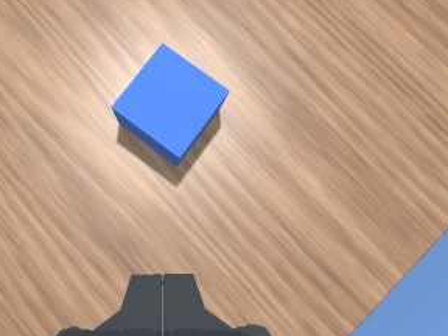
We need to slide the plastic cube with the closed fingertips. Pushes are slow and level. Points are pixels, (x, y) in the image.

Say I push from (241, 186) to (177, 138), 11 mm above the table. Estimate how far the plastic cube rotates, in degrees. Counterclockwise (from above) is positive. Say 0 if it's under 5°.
-28
